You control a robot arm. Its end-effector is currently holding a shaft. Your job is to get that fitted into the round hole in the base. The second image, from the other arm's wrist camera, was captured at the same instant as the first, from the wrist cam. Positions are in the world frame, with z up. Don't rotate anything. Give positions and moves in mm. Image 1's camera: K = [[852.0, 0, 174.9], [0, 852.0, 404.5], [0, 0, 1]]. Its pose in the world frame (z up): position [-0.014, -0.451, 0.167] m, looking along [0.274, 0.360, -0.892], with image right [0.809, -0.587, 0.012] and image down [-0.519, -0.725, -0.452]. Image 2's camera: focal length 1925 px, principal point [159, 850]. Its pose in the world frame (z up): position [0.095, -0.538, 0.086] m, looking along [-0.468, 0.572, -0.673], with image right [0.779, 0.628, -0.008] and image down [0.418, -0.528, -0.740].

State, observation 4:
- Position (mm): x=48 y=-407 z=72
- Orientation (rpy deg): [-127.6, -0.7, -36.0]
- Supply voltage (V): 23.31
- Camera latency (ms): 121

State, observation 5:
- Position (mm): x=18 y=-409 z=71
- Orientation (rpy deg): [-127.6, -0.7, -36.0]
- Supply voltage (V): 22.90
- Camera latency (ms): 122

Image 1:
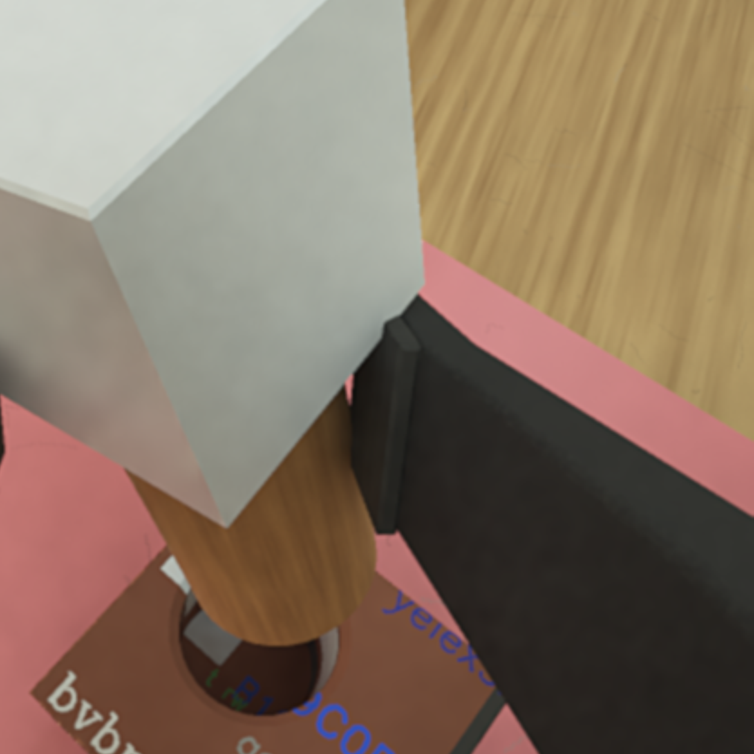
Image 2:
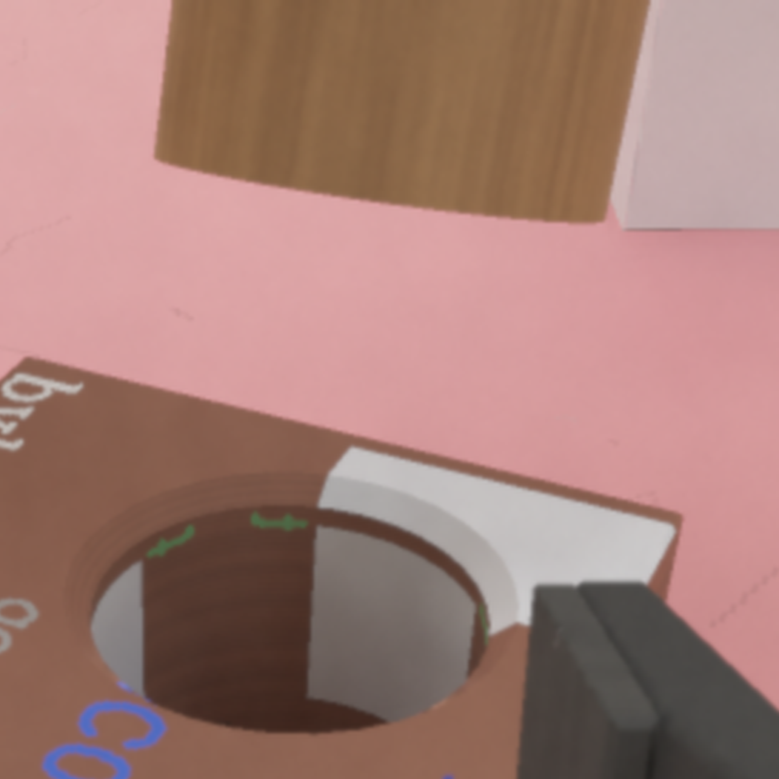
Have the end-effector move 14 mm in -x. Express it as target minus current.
x=-14 y=0 z=0
